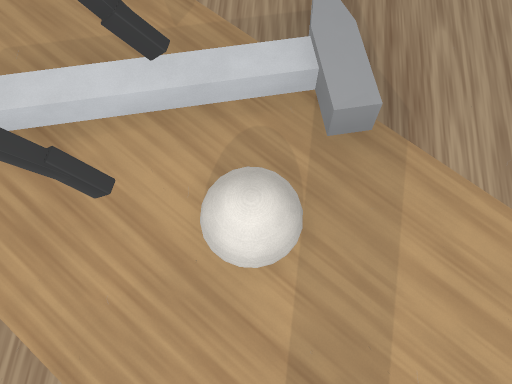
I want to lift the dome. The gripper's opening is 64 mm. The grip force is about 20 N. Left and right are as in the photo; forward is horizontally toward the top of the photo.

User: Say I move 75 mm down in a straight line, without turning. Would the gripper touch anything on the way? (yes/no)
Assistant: no
